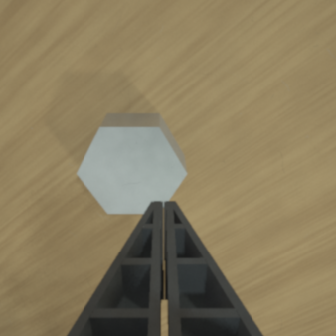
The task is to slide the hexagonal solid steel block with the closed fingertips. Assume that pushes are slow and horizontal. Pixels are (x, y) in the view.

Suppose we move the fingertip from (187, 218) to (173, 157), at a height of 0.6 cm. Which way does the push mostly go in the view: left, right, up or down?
up

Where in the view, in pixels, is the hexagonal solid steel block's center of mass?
(133, 163)

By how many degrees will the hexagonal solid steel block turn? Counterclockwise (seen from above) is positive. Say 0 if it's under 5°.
30
